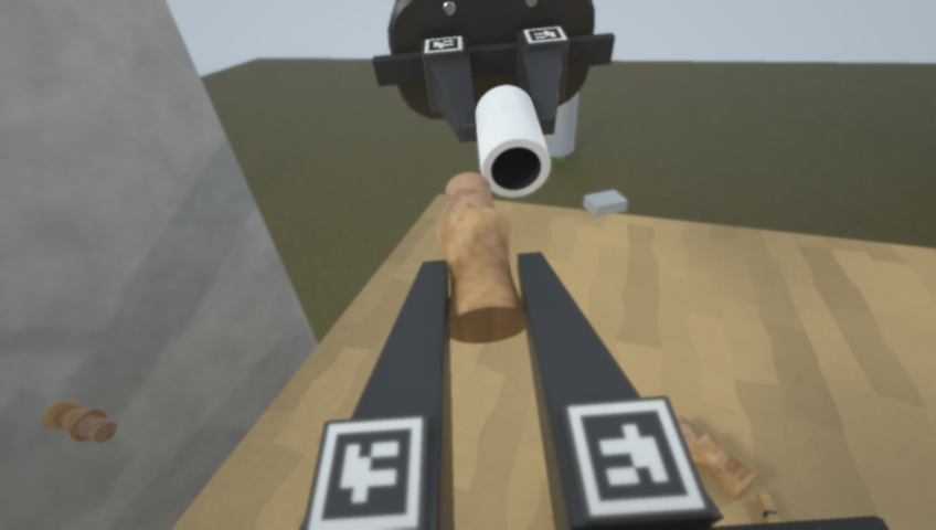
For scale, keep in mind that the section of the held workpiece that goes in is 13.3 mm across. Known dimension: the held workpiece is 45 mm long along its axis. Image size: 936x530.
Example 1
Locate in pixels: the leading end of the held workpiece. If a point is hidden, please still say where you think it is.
(467, 188)

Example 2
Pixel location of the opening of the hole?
(516, 169)

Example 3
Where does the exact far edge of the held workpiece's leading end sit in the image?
(470, 202)

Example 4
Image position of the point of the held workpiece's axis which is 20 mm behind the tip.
(475, 242)

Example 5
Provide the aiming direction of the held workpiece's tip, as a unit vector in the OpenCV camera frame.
[-0.11, -0.84, 0.54]

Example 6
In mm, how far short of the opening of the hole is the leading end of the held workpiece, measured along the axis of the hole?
4 mm

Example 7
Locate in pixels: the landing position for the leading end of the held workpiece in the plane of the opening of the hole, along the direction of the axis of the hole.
(467, 180)

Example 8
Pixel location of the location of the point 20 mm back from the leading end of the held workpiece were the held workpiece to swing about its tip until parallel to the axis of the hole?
(470, 233)

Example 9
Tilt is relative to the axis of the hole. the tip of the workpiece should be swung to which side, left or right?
right

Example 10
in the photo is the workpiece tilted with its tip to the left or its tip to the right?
left

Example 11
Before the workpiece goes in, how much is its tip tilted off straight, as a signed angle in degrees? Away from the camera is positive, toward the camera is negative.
-11°

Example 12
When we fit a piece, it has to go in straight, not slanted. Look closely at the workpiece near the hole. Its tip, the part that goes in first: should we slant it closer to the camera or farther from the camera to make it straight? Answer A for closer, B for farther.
B

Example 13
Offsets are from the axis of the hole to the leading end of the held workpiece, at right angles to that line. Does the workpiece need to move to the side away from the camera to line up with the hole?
No

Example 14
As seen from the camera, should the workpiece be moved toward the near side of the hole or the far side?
near

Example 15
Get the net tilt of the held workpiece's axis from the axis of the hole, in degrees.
11 deg
